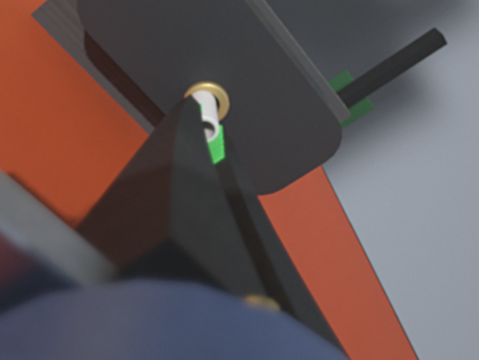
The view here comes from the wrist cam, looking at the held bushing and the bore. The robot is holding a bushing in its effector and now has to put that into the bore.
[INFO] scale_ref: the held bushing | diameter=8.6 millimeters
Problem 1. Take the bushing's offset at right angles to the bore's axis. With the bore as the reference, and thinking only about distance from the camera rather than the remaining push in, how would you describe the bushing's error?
Closer to the camera than the target
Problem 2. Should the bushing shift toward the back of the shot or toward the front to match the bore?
Toward the back
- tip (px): [201, 103]
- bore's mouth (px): [205, 105]
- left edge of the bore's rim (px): [191, 105]
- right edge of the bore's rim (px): [220, 105]
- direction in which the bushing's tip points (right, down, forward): [-0.03, -0.42, 0.90]
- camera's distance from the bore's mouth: 15.2 cm
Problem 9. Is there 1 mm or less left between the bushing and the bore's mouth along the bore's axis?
yes
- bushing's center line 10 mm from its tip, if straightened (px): [201, 118]
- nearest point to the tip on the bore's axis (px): [205, 105]
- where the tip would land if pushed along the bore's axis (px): [201, 102]
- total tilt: 2°
